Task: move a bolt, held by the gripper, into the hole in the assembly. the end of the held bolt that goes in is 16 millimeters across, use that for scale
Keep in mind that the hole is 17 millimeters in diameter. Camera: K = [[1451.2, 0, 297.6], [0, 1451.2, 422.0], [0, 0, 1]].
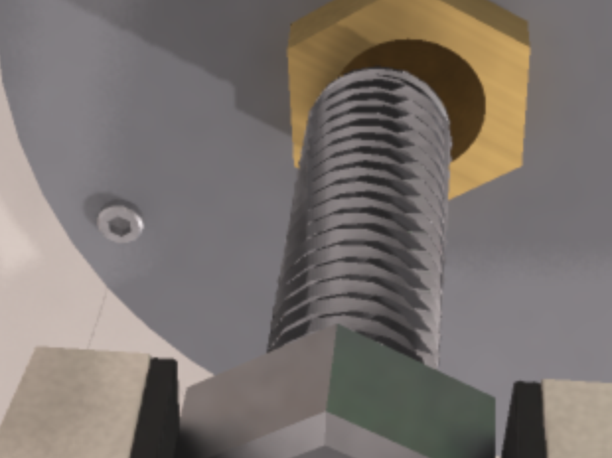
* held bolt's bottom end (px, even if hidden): (379, 127)
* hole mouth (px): (407, 109)
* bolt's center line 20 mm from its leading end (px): (366, 235)
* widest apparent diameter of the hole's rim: 156 px
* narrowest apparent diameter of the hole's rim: 134 px
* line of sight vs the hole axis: 32°
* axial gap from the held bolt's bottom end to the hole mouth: 1.6 mm
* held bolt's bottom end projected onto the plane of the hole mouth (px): (379, 119)
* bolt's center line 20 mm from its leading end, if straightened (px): (373, 238)
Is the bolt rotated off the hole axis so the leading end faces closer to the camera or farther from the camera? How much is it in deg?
1° farther
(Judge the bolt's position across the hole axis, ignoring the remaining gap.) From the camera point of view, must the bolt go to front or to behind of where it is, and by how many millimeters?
To front, 1.4 mm
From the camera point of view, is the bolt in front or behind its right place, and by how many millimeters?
Behind, 1.4 mm
